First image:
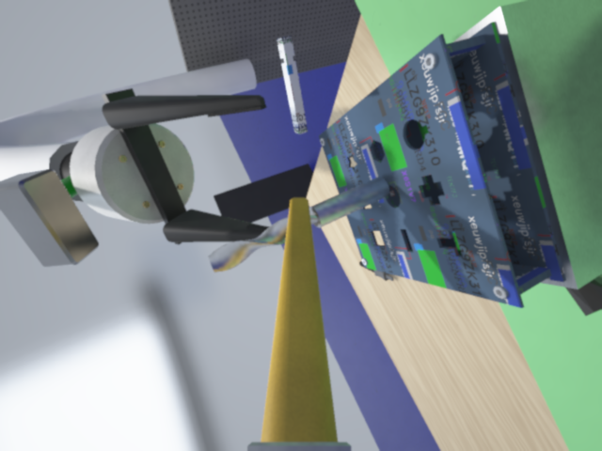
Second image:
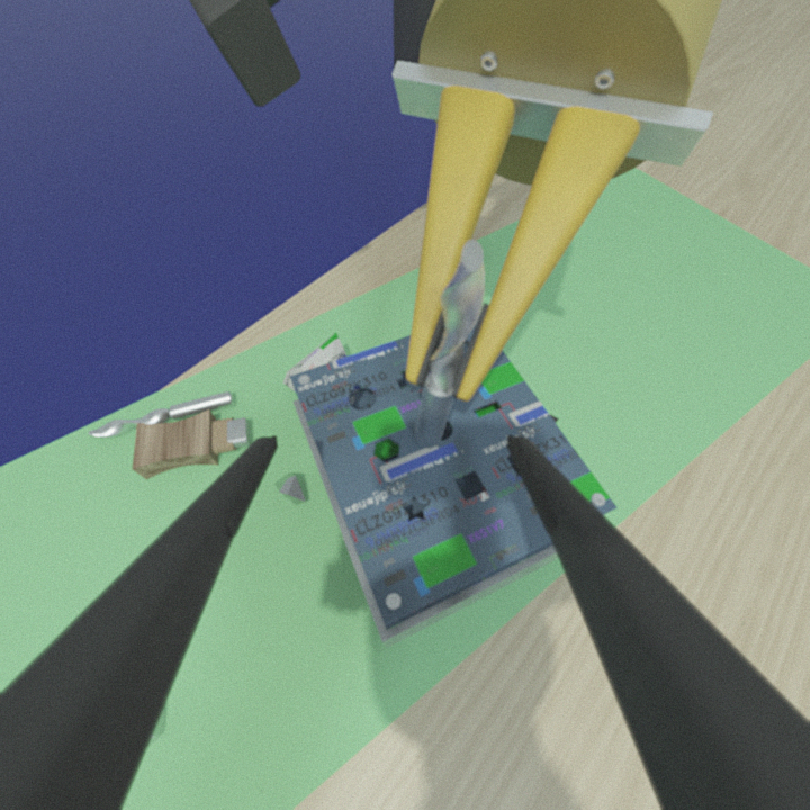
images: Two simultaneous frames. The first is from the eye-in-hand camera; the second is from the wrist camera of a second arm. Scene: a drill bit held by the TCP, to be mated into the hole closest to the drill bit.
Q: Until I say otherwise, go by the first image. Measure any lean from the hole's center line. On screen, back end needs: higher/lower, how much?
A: Higher, 3°
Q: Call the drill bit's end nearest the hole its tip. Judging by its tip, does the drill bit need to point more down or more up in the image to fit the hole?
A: down
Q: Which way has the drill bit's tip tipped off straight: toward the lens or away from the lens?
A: Toward the lens, by 2°.
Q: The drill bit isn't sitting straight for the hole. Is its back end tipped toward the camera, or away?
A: Away
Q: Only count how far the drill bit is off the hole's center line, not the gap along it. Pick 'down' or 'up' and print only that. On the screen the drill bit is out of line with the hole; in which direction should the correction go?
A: down
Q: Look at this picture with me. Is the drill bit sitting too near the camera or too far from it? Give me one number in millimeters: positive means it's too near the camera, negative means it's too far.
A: -1.5 mm
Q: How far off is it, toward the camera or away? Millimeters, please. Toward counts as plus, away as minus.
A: -1.5 mm
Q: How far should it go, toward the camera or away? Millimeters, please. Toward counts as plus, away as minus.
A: +1.5 mm
